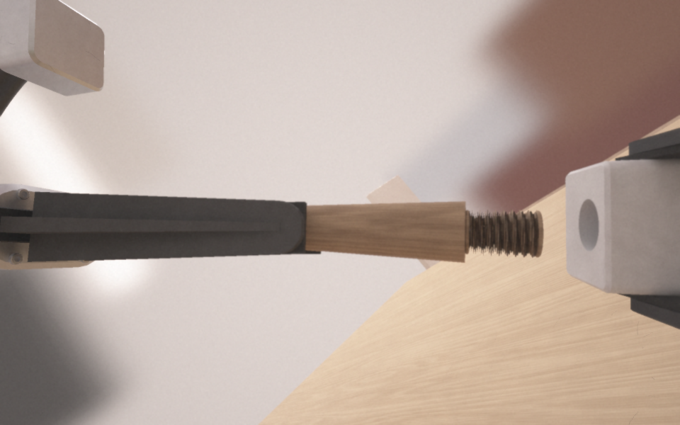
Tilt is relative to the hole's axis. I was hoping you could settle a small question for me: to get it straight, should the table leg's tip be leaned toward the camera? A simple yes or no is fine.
No

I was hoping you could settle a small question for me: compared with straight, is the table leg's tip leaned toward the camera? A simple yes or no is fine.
Yes

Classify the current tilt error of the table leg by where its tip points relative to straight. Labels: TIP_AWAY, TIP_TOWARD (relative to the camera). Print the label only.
TIP_TOWARD

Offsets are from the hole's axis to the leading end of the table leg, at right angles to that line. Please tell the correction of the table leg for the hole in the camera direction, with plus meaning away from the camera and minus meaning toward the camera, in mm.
-1.5 mm

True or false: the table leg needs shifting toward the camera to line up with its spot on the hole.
True

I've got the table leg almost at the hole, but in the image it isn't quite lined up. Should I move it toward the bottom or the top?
top
